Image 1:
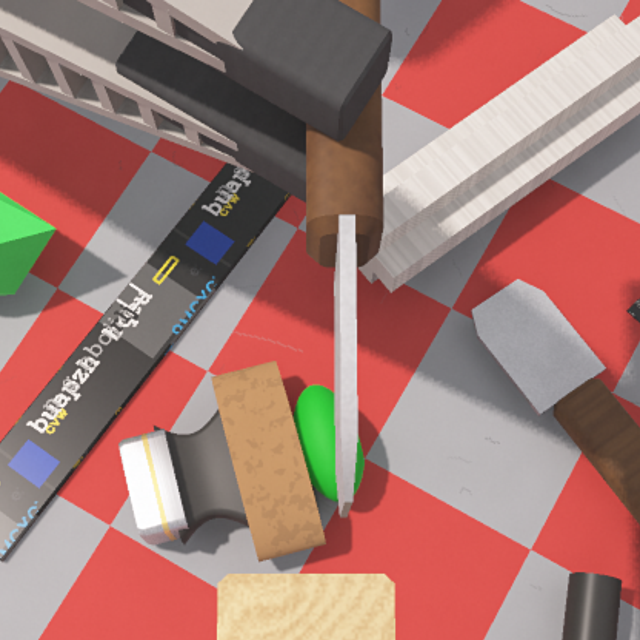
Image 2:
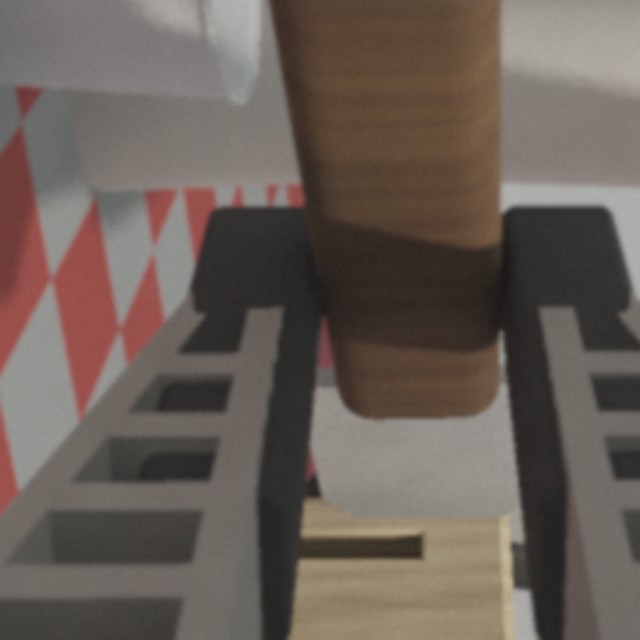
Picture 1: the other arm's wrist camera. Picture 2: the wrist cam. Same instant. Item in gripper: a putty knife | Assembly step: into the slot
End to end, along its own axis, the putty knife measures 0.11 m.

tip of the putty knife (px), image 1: (345,510)
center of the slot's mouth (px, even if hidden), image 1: (338,576)
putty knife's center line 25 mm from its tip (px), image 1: (344,341)
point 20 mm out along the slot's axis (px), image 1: (337,449)
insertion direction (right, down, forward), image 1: [0.00, 0.99, -0.13]
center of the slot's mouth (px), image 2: (319,545)
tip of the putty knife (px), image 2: (430,513)
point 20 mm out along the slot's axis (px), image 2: (311,485)
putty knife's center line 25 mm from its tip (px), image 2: (423,430)
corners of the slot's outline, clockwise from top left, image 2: (217,533), (421,533), (422,557), (215,558)
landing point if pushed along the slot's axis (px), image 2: (430,540)
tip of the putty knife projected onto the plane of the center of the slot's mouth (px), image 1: (346,574)
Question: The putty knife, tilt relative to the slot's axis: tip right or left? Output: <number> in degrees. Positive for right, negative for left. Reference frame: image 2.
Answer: 2
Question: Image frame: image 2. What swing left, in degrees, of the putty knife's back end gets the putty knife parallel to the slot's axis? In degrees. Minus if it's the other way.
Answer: -2
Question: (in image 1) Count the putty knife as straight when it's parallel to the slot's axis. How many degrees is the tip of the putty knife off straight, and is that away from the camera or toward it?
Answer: 2°, toward the camera
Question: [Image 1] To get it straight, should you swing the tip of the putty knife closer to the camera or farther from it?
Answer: farther
